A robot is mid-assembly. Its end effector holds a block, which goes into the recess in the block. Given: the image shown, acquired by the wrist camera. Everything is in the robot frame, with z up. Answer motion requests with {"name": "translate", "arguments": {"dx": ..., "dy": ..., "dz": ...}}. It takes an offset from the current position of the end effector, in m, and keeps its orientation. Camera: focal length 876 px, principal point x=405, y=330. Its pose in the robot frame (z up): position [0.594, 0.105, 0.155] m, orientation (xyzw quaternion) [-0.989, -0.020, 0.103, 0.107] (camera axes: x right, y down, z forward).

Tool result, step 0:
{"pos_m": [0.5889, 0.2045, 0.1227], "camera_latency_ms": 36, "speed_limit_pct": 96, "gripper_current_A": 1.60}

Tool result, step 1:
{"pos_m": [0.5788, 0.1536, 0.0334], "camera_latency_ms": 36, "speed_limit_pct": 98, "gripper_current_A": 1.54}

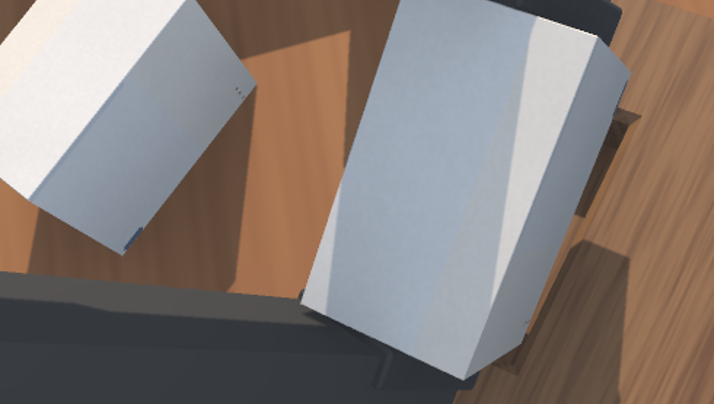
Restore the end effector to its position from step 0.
{"name": "translate", "arguments": {"dx": 0.0101, "dy": 0.0509, "dz": 0.0893}}

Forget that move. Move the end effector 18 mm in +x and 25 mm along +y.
{"name": "translate", "arguments": {"dx": 0.0180, "dy": 0.0250, "dz": 0.0000}}

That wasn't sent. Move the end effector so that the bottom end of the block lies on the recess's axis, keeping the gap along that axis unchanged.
{"name": "translate", "arguments": {"dx": -0.0008, "dy": -0.0012, "dz": 0.0000}}
